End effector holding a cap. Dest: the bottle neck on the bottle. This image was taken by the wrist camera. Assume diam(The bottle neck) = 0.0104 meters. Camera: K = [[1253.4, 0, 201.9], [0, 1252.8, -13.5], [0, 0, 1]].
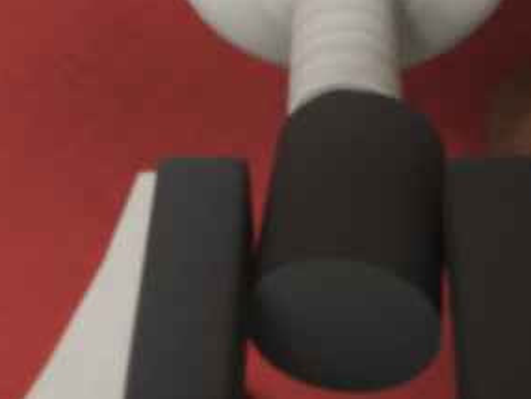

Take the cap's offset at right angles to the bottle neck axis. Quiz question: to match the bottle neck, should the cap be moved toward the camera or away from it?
Away from it
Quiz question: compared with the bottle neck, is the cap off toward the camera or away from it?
Toward it
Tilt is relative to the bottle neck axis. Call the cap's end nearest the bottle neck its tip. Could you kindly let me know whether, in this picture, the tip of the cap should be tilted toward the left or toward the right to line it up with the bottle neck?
The tip should be tilted toward the left.
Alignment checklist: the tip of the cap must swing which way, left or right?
left
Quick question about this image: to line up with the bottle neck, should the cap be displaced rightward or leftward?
It should be displaced leftward.
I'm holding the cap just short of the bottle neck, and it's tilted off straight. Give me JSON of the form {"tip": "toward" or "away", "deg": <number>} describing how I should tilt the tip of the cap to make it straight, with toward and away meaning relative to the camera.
{"tip": "toward", "deg": 4}
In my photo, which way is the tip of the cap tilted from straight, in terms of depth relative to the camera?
Away from the camera
